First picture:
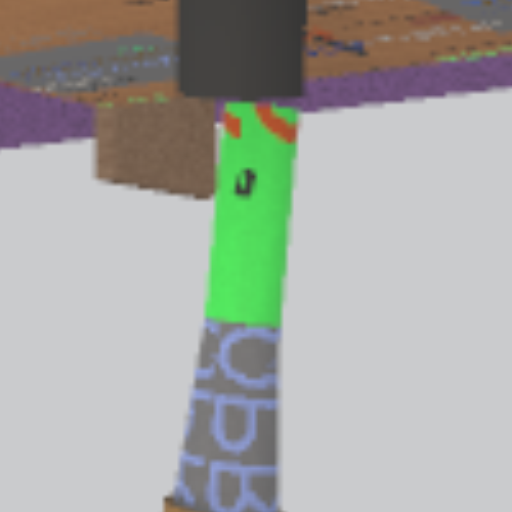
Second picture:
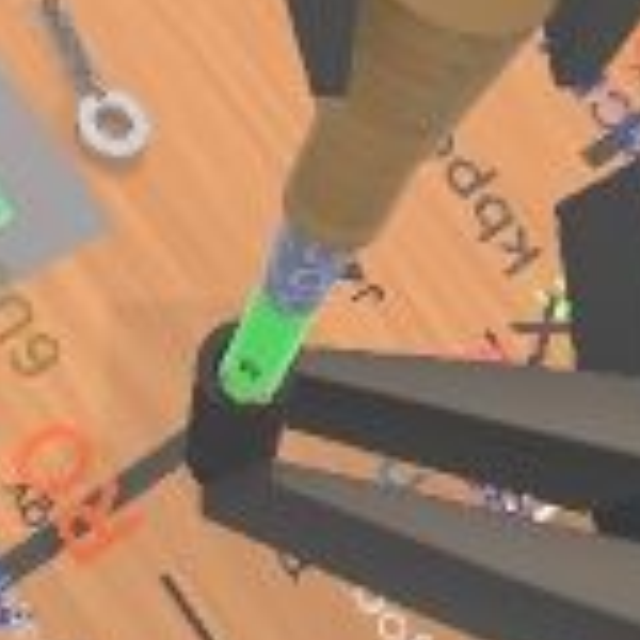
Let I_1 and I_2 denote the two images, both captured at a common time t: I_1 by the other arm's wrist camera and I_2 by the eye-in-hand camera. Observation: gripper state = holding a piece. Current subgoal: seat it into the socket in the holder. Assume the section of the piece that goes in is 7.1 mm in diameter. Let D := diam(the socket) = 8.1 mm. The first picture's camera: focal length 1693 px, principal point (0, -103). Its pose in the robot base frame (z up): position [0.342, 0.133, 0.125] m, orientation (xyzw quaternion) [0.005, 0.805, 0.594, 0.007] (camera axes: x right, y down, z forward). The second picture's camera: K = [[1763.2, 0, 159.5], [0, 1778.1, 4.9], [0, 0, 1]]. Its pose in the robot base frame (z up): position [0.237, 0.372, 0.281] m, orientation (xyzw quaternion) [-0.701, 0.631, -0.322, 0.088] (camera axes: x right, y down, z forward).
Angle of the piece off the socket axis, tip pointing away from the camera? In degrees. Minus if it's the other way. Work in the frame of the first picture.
11

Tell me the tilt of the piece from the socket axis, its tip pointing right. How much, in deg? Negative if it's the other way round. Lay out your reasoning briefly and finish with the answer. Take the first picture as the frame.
Tip at (262, 106)
30 mm back along its center line: (232, 429)
If it were straight, that would be at (261, 418)
The difference has a component of 28.9 px left
At about 10.72 px/mm, that's 28.9 / 10.72 = 2.7 mm
Its rear end leans asin(2.7 / 30) = 5° that way, so its tip points right
Answer: 5

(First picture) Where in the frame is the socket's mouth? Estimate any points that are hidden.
(240, 92)

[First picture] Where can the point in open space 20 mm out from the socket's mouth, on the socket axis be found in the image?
(240, 301)

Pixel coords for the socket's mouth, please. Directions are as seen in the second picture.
(246, 366)

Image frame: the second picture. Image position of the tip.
(247, 378)

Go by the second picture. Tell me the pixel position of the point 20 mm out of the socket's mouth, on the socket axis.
(260, 295)

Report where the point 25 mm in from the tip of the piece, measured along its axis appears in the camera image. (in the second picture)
(303, 266)

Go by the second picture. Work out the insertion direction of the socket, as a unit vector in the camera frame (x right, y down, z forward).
[-0.04, 0.56, 0.83]

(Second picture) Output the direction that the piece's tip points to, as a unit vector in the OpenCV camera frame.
[-0.21, 0.64, 0.74]

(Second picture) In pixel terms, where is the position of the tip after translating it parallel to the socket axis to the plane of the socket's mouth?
(246, 382)

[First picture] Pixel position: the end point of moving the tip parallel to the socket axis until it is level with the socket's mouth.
(262, 92)

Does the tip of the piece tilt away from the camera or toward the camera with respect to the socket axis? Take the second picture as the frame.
toward

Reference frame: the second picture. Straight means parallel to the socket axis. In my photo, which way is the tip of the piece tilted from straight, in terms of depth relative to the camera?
Toward the camera
